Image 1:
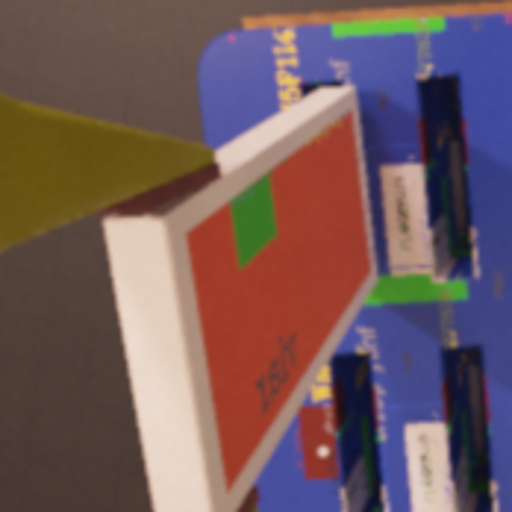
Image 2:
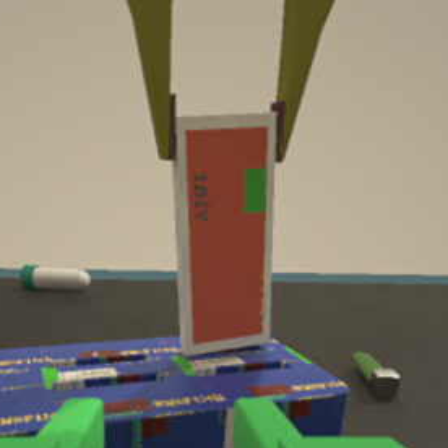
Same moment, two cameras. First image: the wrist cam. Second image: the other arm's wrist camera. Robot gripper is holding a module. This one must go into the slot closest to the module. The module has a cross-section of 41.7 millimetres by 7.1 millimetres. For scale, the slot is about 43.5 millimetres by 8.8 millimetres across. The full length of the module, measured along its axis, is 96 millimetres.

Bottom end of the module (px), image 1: (350, 186)
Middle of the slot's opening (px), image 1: (332, 186)
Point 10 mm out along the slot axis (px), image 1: (319, 194)
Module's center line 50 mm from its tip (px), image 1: (278, 262)
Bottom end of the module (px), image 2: (225, 347)
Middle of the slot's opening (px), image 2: (220, 350)
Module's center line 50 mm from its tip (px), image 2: (224, 236)
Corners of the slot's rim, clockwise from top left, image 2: (174, 350), (258, 343), (266, 349), (180, 356)
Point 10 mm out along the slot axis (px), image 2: (222, 329)
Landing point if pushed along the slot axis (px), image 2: (225, 353)
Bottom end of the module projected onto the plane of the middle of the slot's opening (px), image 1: (353, 183)
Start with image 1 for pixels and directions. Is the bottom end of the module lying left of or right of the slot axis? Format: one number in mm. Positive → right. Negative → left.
5
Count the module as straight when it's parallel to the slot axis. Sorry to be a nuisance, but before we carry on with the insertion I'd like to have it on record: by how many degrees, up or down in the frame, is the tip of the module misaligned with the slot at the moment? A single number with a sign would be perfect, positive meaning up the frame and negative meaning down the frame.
+4°
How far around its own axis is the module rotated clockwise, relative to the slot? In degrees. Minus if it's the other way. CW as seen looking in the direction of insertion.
0
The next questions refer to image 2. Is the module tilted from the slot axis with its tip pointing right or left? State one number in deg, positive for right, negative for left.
4
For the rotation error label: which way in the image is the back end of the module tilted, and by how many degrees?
Left, 4°
